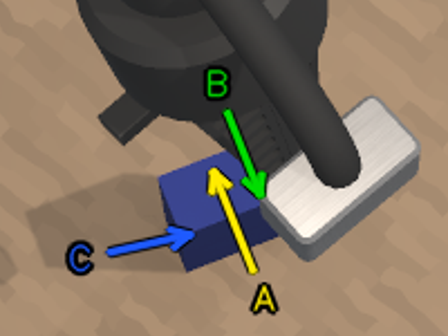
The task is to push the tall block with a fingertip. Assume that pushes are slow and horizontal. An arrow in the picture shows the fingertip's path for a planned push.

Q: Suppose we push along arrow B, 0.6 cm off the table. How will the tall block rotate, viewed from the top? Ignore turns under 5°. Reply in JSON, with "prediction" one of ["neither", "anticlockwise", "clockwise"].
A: {"prediction": "clockwise"}
